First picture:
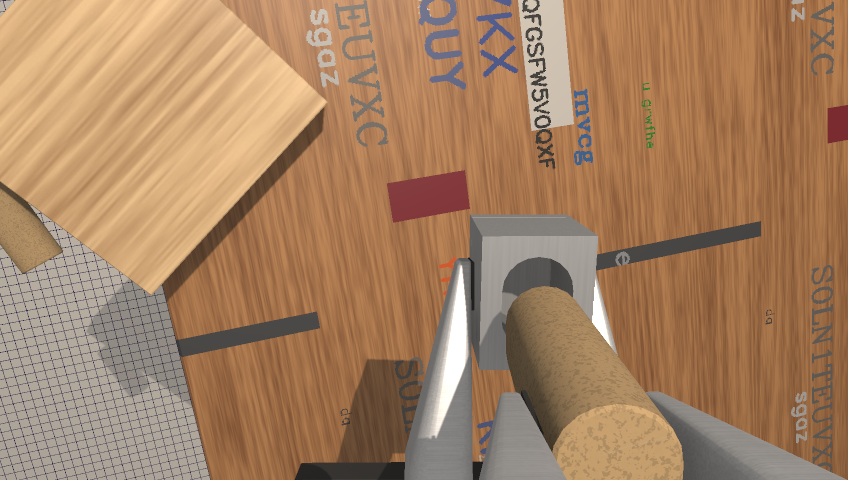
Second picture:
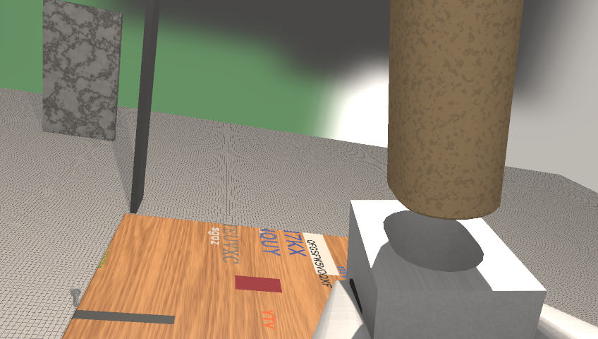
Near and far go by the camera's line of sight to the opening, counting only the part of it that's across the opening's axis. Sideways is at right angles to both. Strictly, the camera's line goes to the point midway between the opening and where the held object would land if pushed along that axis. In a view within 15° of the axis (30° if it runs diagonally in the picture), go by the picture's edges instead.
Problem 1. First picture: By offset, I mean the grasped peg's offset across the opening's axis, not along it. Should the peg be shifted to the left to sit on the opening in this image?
No
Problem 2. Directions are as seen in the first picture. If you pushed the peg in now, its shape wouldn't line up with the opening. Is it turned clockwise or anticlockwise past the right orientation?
It's turned anticlockwise past it.
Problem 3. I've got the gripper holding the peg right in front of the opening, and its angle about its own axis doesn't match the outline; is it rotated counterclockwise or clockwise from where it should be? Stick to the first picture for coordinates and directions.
It's rotated 2° counterclockwise from where it should be.
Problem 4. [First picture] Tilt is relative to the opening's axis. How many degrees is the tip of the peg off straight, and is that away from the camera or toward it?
4°, away from the camera
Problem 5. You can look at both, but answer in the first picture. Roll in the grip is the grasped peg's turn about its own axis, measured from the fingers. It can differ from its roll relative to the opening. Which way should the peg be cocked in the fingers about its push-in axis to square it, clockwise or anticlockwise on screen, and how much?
clockwise, 2°
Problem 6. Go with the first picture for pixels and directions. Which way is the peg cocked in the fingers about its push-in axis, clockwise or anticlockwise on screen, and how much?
anticlockwise, 2°
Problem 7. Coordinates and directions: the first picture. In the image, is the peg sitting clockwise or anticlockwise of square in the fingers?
anticlockwise
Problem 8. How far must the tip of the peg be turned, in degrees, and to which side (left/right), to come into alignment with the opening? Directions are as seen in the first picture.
2 degrees, left
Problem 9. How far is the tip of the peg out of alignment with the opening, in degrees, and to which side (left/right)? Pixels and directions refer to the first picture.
2 degrees, right
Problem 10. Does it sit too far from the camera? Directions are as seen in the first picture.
Yes.
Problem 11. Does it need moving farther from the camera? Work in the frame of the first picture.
No.
